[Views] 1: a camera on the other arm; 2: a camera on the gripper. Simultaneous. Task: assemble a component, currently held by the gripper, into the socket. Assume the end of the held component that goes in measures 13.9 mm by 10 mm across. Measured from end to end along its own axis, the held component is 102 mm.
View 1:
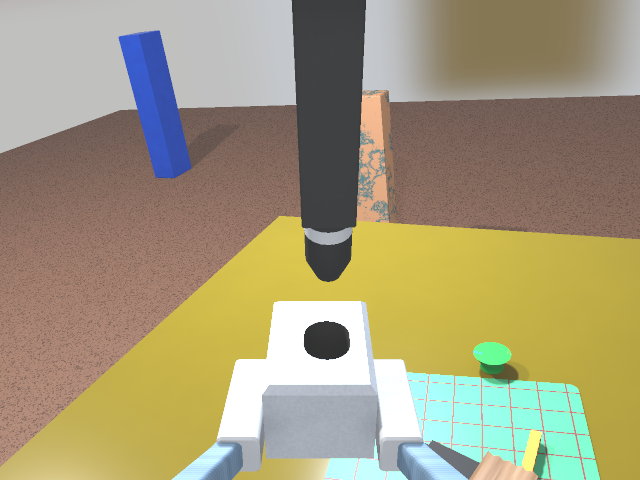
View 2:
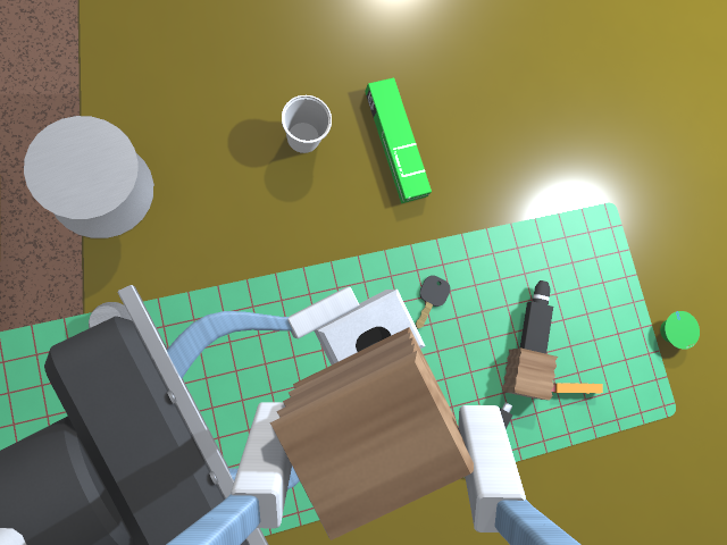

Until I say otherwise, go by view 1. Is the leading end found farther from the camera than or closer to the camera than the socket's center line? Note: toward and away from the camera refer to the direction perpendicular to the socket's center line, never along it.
Closer
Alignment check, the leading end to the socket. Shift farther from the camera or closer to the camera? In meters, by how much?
0.005 m farther
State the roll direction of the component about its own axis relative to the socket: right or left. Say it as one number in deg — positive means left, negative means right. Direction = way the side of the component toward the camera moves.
0
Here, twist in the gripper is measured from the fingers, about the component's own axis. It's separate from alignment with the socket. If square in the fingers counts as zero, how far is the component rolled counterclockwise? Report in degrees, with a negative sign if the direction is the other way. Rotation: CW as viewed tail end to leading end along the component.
27
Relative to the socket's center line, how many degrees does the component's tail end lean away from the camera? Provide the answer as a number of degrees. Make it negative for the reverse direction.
-13
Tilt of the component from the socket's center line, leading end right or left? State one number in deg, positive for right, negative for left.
0
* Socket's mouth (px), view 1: (326, 339)
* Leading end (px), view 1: (328, 269)
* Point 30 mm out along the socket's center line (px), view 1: (327, 235)
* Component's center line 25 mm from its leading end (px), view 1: (328, 178)
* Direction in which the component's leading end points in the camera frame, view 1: [0.01, 0.75, 0.66]
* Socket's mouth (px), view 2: (374, 343)
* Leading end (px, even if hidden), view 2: (375, 354)
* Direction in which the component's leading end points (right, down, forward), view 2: [0.03, -0.06, 1.00]
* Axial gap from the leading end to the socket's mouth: 0.024 m
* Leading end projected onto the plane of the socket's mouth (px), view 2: (363, 349)
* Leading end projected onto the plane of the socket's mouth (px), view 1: (327, 352)
